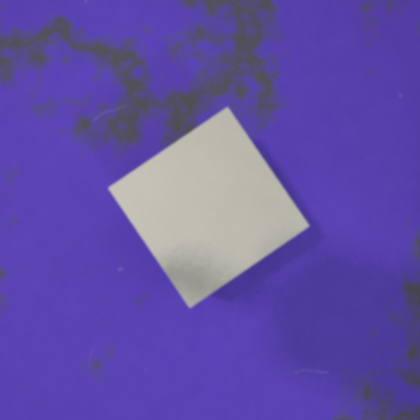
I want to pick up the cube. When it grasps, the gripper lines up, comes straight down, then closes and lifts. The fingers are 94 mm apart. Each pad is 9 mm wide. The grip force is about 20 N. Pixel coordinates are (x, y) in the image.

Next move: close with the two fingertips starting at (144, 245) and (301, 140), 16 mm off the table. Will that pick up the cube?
Yes.
